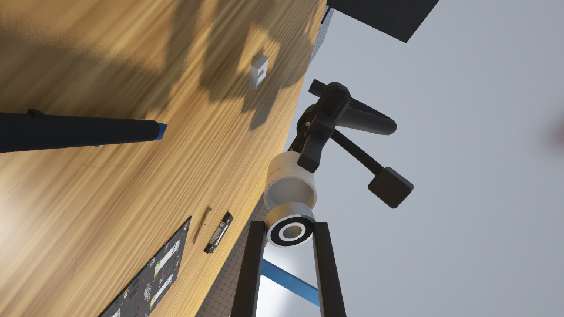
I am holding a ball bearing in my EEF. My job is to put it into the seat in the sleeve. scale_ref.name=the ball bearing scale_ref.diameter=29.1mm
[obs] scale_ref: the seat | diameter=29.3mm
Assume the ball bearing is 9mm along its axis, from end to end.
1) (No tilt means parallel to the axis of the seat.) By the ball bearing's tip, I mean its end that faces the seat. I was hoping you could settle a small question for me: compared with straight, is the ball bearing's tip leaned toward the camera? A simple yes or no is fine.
Yes

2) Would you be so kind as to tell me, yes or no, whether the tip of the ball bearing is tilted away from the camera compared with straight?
No

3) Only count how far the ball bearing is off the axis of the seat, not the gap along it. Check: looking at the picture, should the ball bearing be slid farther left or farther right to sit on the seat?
Farther right

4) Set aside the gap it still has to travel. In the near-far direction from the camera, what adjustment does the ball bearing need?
Move it nearer the camera.

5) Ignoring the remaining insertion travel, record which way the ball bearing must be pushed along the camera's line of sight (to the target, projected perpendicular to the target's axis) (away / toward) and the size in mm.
Toward, 6 mm

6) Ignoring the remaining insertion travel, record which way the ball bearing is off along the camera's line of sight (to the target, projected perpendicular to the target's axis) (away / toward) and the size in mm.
Away, 6 mm

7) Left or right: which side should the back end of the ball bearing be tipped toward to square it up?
Left

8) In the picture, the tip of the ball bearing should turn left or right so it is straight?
right

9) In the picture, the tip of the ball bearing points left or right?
left
